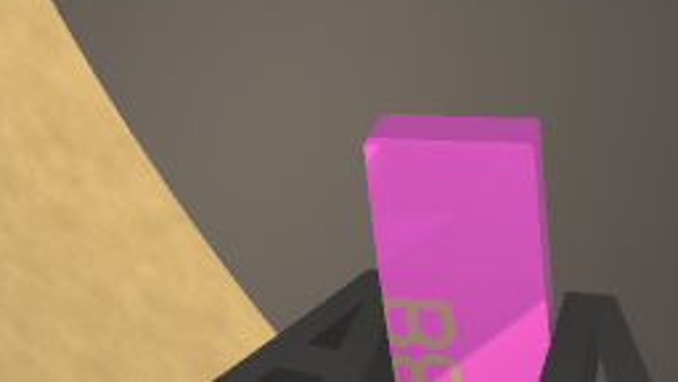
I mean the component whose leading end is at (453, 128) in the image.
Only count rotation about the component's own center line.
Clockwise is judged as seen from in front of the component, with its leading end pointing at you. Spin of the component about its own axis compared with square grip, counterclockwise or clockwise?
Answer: Counterclockwise
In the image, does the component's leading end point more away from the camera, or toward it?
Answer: Toward
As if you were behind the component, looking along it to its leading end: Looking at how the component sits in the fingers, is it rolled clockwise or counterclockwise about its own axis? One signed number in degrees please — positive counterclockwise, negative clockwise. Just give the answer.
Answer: -10
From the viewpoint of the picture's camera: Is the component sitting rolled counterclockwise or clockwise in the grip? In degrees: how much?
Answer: Counterclockwise, 10 deg
